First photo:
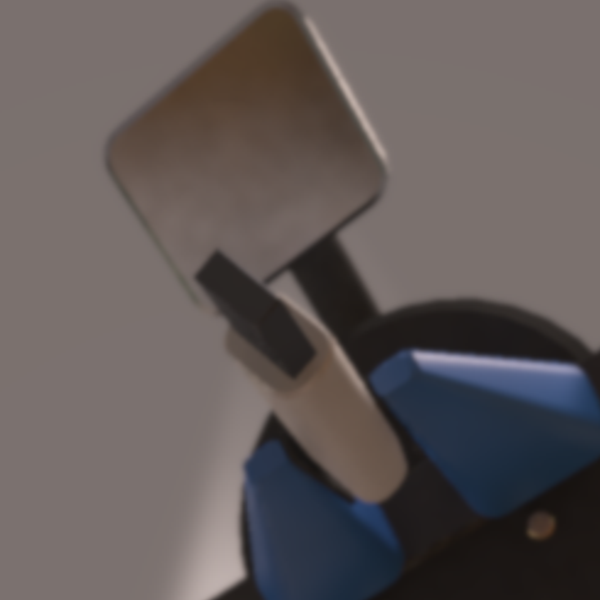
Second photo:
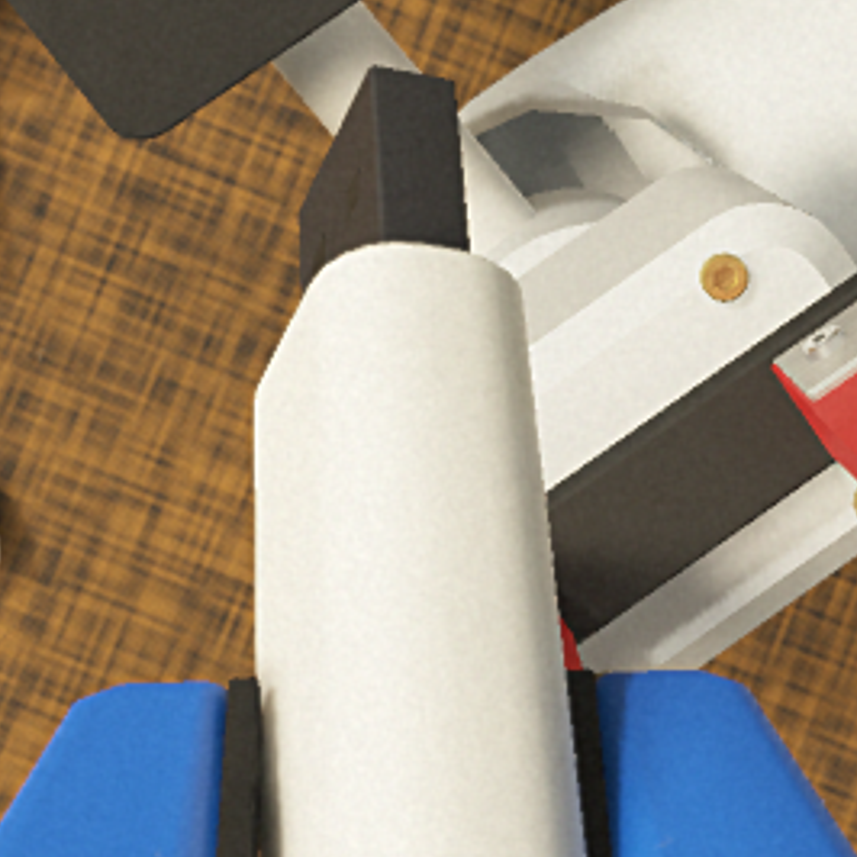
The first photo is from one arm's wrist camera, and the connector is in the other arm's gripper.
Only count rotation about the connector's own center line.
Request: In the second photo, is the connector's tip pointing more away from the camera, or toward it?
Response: Away
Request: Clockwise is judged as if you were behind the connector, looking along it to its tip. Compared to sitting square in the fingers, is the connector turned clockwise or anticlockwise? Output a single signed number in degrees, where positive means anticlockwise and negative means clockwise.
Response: -20
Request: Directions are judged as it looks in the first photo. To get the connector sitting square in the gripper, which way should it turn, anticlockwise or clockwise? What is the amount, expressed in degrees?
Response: Clockwise, 20 degrees
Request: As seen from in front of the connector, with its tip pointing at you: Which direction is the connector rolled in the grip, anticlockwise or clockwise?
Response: Anticlockwise
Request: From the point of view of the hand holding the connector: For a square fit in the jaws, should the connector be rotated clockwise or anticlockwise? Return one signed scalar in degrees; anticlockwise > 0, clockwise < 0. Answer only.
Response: 20
